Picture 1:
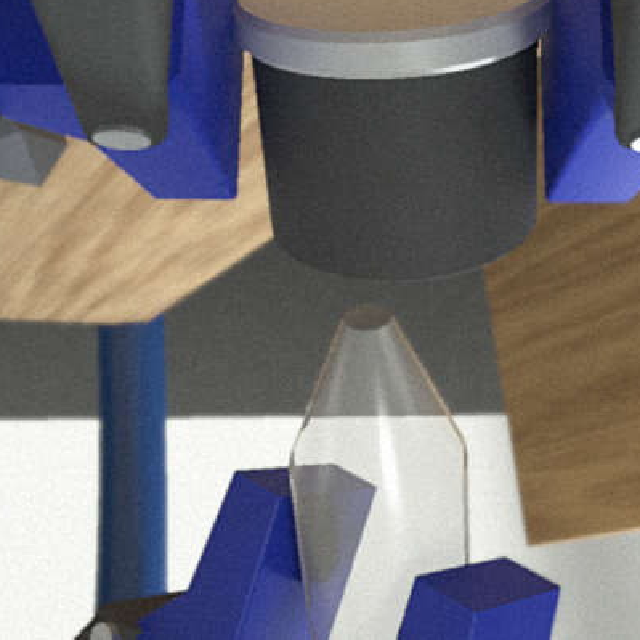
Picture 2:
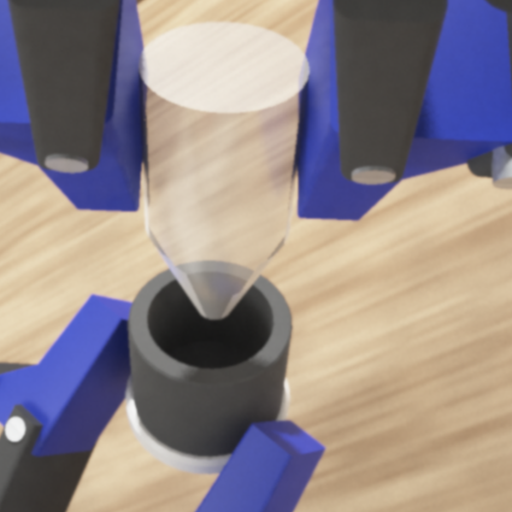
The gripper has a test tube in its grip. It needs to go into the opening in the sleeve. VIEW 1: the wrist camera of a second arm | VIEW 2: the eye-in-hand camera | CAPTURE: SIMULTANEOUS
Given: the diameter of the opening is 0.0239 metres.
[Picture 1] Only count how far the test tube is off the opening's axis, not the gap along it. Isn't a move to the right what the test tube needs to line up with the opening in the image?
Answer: Yes
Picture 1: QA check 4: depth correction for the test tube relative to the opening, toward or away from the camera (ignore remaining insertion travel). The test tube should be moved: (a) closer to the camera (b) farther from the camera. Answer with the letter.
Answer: b
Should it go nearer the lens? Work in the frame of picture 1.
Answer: No
